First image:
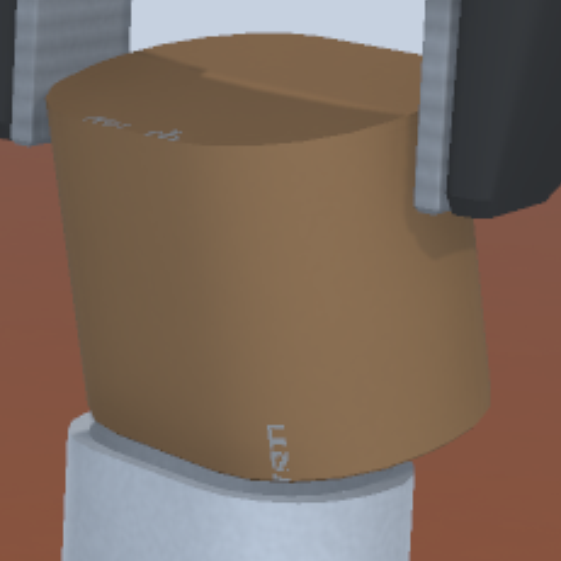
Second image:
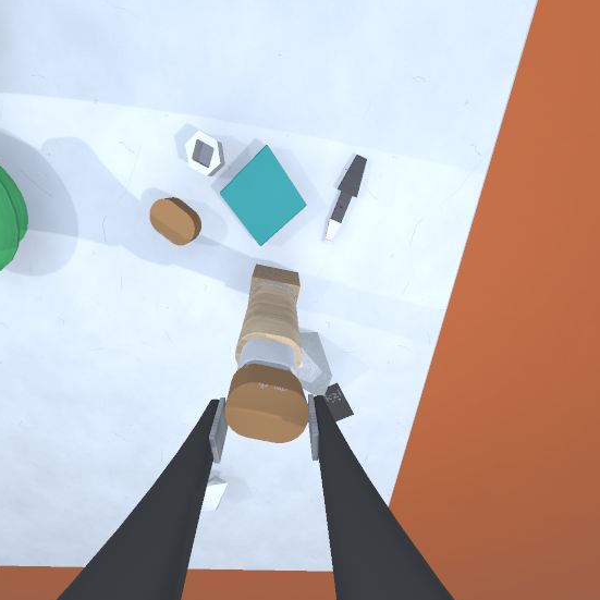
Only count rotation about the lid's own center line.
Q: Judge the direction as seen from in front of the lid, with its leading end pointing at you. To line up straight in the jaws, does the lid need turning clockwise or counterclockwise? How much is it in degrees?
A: 17° clockwise
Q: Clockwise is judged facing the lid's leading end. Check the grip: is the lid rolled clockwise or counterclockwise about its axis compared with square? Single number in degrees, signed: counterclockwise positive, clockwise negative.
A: 17
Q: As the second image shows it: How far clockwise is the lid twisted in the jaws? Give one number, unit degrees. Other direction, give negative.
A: 17
